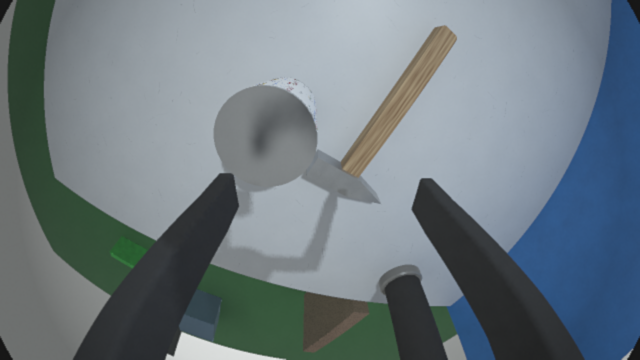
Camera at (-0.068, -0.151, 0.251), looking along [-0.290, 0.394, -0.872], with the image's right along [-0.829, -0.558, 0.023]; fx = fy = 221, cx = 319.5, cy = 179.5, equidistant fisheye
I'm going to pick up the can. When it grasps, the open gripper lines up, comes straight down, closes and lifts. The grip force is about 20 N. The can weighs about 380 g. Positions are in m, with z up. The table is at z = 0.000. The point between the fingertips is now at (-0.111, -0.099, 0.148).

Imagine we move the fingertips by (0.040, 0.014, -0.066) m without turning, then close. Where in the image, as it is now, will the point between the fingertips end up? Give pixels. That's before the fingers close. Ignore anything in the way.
(273, 139)

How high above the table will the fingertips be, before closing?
0.082 m

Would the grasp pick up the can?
Yes.
